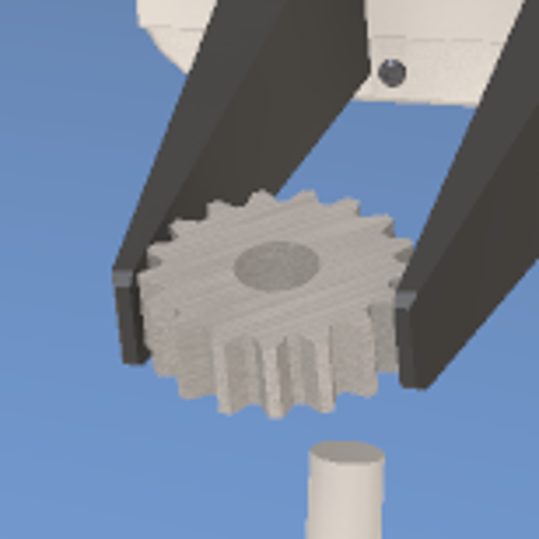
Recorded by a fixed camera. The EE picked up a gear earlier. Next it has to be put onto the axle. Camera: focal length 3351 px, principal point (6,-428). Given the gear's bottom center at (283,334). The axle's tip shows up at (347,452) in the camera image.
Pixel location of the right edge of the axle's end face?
(384,454)
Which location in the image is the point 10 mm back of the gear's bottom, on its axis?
(277,275)
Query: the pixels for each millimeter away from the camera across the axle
2.3
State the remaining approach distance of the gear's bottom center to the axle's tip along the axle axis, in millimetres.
15.7 mm
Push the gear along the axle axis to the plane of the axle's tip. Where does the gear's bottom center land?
(278,442)
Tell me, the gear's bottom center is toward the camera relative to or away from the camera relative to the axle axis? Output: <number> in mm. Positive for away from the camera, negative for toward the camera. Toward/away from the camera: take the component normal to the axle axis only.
2.2
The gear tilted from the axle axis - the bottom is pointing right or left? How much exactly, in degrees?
right, 6.6 degrees
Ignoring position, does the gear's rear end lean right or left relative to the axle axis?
left
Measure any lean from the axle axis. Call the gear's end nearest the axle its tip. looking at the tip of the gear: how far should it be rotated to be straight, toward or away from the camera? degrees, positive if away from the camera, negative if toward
-19.2°
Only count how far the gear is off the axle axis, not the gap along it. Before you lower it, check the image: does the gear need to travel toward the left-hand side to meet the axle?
No
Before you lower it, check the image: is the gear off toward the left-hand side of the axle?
Yes
